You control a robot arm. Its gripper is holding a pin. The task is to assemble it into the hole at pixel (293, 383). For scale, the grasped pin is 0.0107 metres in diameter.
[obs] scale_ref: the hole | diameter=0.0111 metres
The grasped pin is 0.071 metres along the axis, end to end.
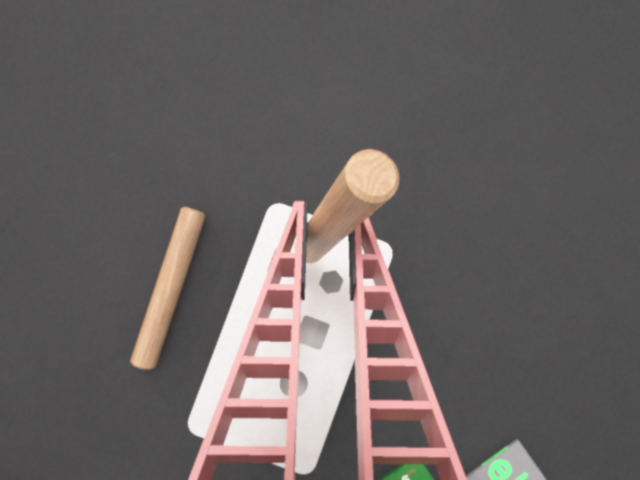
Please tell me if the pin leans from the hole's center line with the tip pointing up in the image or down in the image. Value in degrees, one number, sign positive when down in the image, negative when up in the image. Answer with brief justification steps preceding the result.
Tip at (309, 248)
50 mm back along its center line: (346, 206)
If it were straight, that would be at (304, 241)
The difference has a component of 35.7 px up in the image
At about 4.34 px/mm, that's 35.7 / 4.34 = 8.2 mm
Its tail end leans asin(8.2 / 50) = 9° that way, so its tip points down in the image
Answer: 9

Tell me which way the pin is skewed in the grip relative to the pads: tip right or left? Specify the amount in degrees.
Left, 10°

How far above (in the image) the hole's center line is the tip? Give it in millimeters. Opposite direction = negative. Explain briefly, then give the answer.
Tip at (309, 248), hole at (293, 383)
Gap along the axis ≈ 24.1 mm
Pushed straight in, it lands at (310, 250)
Its miss has a component of 133.3 px up in the image
Scale that way ≈ 2.56 px/mm
Offset = 133.3 / 2.56 = 52.1 mm
Answer: 52.1

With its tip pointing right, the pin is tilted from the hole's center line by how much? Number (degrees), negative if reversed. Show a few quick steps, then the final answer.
Tip at (309, 248)
50 mm back along its center line: (346, 206)
If it were straight, that would be at (304, 241)
The difference has a component of 41.5 px right
At about 4.34 px/mm, that's 41.5 / 4.34 = 9.6 mm
Its tail end leans asin(9.6 / 50) = 11° that way, so its tip points left
Answer: -11

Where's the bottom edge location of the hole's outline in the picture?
(293, 398)

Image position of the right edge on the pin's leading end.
(321, 248)

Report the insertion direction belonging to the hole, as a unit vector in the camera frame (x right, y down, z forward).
[-0.01, 0.03, 1.00]

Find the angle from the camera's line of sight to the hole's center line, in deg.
15°

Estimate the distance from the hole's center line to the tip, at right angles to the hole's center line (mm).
52.5 mm
